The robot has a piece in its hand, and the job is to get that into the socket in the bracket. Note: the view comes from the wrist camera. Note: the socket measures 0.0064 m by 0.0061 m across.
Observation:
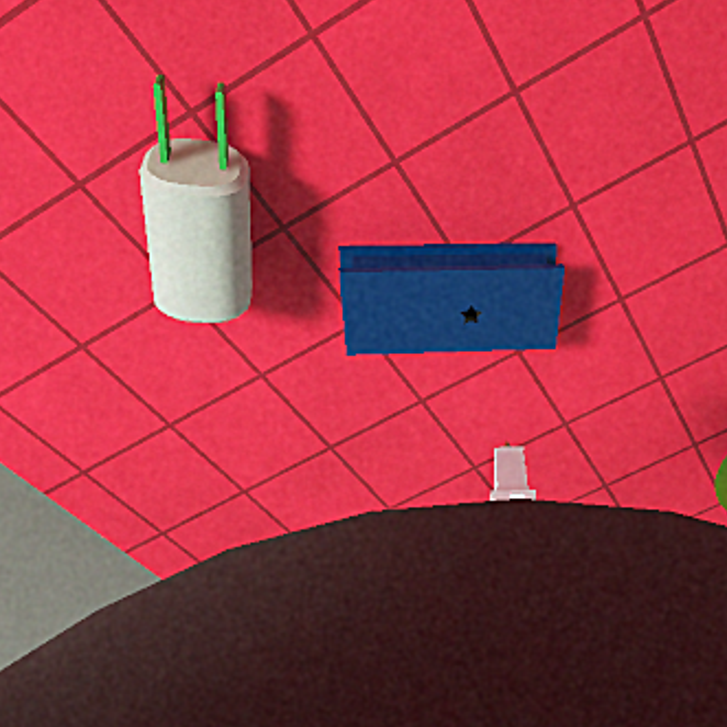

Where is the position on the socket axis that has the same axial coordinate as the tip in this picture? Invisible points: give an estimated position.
(498, 459)
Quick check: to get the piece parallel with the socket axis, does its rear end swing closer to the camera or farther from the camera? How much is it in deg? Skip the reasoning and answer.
farther, 20.4°
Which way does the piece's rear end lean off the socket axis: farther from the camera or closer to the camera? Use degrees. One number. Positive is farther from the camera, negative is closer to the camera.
-20.4
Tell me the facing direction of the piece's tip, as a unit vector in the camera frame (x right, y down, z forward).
[-0.05, -0.43, 0.90]
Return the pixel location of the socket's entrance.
(471, 315)
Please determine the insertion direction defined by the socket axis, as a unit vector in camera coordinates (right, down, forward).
[-0.14, -0.71, 0.69]
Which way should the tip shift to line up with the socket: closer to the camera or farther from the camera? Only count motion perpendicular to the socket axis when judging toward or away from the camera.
farther
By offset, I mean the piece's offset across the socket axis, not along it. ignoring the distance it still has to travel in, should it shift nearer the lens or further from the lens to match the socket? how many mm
further from the lens, 2.2 mm
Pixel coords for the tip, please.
(507, 450)
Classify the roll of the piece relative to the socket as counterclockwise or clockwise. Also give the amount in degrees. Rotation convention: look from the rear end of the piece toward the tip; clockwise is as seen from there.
Can't tell exactly from this view: probably between 27.0° clockwise and 6.0° counterclockwise. A closer look or another angle would help.
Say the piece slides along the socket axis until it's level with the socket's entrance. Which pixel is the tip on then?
(478, 307)
